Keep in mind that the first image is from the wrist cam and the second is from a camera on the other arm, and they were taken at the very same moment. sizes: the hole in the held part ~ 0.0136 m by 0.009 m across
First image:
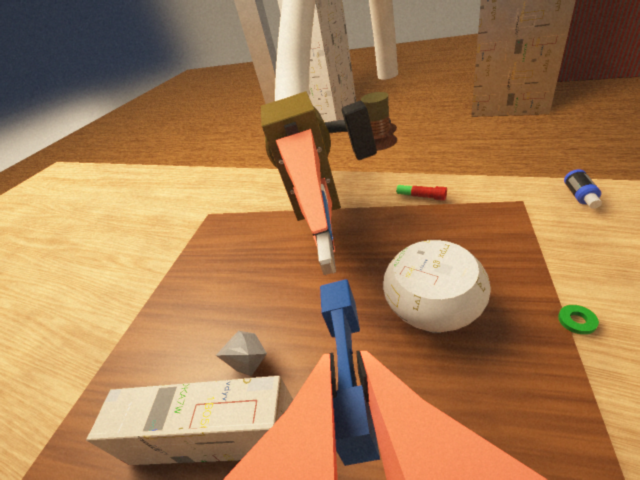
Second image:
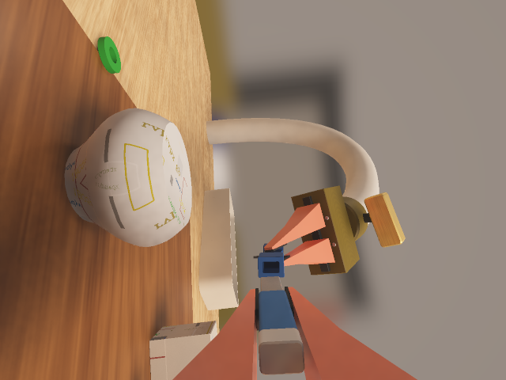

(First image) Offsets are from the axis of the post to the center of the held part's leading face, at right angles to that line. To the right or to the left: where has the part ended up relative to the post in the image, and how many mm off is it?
To the right, 4.2 mm
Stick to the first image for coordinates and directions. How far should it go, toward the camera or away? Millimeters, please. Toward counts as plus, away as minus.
-2.7 mm
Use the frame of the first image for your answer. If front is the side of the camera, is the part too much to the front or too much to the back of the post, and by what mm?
Too much to the front, 2.7 mm.
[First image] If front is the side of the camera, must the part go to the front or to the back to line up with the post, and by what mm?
To the back, 2.7 mm.
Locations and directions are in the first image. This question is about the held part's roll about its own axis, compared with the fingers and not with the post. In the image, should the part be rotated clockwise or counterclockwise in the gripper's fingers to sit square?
clockwise
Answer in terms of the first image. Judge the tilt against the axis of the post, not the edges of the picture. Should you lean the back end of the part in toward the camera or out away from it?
away
